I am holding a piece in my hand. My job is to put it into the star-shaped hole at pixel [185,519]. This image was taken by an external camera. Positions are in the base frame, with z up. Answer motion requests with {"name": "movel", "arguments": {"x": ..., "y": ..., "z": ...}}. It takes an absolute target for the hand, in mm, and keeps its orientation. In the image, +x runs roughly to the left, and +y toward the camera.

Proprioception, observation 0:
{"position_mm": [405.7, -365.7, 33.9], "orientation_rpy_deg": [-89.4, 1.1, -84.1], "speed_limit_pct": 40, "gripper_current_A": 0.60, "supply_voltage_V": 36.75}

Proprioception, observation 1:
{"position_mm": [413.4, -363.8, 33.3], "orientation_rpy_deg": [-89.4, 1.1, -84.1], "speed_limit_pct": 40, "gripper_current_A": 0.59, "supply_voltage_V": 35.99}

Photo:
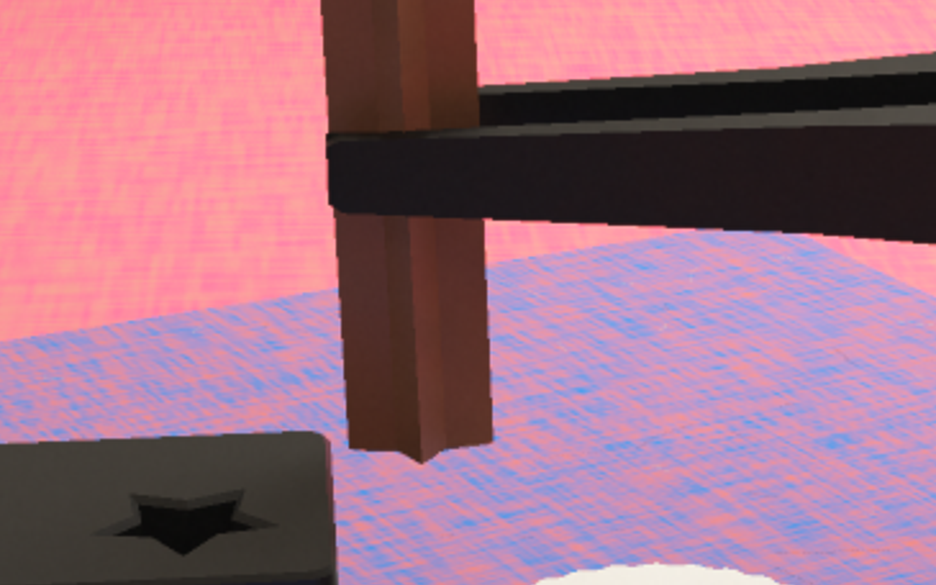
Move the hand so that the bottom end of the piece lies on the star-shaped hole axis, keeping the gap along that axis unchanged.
{"name": "movel", "arguments": {"x": 442.2, "y": -339.1, "z": 33.3}}
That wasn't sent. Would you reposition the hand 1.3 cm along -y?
{"name": "movel", "arguments": {"x": 413.4, "y": -376.8, "z": 33.3}}
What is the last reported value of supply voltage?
35.99 V
